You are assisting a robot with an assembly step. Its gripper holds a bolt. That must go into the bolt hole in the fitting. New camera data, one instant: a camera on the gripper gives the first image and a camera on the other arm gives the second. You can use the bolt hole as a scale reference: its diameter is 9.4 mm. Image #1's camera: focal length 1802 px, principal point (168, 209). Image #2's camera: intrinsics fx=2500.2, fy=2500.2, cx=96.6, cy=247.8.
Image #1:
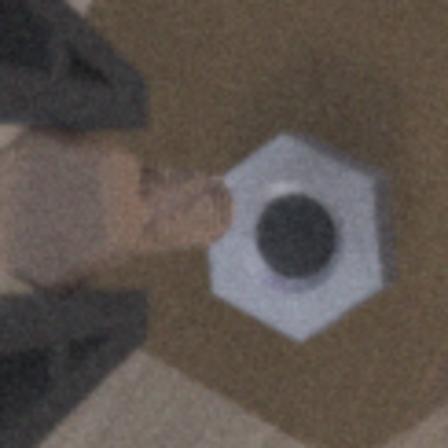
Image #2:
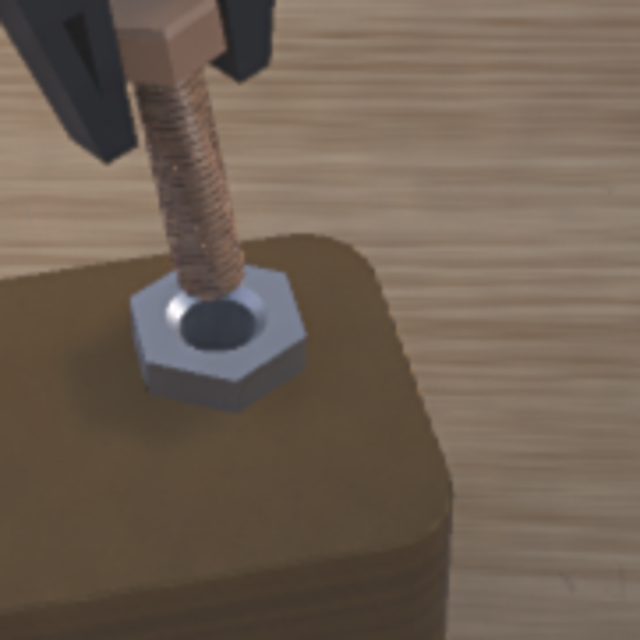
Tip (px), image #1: (199, 209)
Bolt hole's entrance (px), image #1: (290, 237)
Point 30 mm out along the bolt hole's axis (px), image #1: (170, 272)
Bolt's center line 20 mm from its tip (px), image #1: (128, 209)
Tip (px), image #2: (211, 278)
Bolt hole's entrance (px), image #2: (216, 316)
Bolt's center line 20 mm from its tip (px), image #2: (182, 143)
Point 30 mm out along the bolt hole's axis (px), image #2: (209, 121)
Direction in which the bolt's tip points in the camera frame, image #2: [0.19, 0.74, 0.64]
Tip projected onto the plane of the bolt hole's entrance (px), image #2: (214, 354)
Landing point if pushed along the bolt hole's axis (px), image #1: (246, 198)
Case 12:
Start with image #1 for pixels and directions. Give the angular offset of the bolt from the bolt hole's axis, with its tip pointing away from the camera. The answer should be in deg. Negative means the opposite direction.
6.7
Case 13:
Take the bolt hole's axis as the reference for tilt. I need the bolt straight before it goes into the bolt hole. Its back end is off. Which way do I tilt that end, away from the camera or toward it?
Away from the camera.
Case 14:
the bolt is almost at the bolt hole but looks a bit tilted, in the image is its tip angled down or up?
its tip is angled down.
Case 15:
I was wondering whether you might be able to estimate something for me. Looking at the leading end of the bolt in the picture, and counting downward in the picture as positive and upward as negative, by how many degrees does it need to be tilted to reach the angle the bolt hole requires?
-3.8°
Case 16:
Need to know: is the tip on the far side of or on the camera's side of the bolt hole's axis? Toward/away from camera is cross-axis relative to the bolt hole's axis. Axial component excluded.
Far side
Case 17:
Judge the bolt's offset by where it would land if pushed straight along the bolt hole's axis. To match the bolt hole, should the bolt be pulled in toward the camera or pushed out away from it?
Pulled in
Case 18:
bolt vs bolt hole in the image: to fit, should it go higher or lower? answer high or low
low
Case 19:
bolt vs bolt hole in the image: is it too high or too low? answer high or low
high
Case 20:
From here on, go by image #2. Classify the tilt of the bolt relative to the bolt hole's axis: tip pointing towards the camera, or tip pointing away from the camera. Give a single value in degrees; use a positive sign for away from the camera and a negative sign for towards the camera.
-1.4
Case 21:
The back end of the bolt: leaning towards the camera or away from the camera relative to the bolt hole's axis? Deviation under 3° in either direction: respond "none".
none
